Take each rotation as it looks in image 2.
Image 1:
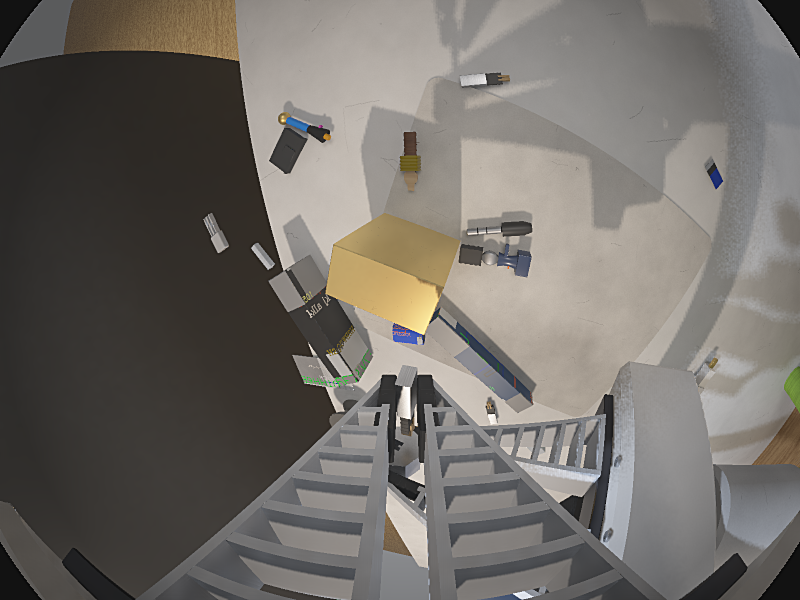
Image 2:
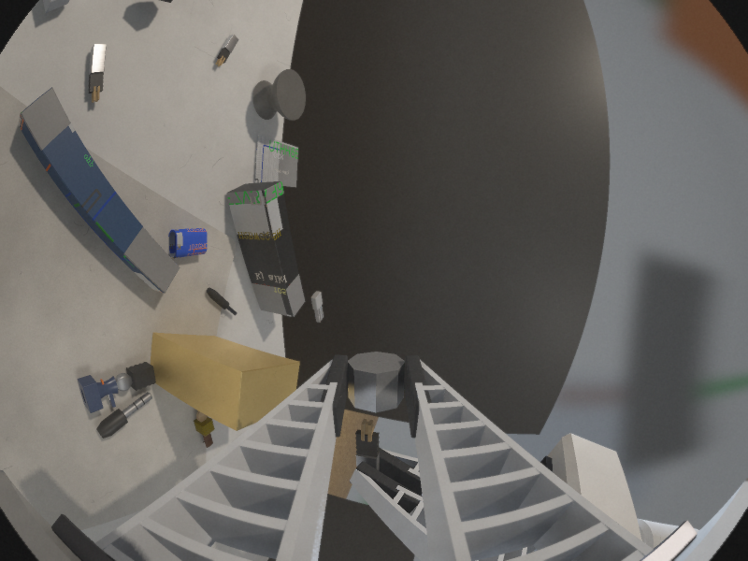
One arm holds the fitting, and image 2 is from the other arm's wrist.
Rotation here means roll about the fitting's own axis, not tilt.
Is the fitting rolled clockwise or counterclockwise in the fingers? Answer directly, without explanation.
counterclockwise
